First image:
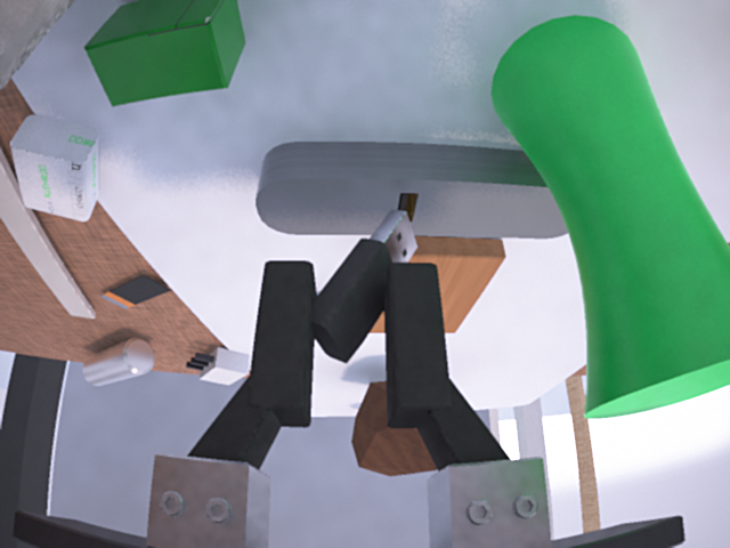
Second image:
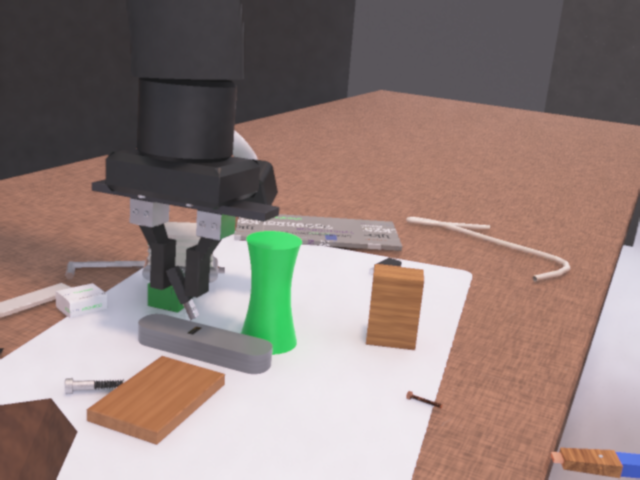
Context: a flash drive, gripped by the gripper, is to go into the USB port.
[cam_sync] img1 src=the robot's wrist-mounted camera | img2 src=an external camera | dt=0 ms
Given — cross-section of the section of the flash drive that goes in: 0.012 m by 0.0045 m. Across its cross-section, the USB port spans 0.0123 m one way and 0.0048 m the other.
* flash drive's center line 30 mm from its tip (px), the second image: (175, 276)
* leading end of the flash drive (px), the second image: (194, 317)
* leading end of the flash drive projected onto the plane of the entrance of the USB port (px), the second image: (194, 328)
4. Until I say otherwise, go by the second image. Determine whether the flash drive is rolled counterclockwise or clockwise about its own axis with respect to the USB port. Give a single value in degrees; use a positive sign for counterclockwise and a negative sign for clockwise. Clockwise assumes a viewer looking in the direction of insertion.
+24
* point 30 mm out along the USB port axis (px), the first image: (415, 312)
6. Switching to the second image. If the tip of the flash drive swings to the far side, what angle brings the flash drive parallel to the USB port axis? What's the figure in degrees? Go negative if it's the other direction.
+20
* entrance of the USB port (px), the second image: (194, 330)
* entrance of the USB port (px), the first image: (406, 208)
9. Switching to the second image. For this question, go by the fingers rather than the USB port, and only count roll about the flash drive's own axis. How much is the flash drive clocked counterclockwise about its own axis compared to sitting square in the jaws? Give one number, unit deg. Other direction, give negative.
+23
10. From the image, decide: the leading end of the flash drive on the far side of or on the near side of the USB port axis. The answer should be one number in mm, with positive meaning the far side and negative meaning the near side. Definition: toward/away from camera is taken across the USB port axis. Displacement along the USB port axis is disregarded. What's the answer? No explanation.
+2
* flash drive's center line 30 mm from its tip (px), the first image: (340, 320)
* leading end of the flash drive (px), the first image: (404, 228)
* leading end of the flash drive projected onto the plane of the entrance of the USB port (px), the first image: (402, 203)
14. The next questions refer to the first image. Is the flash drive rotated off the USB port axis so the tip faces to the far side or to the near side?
far side
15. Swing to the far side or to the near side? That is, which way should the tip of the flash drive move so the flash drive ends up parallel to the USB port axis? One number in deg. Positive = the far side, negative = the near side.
-10
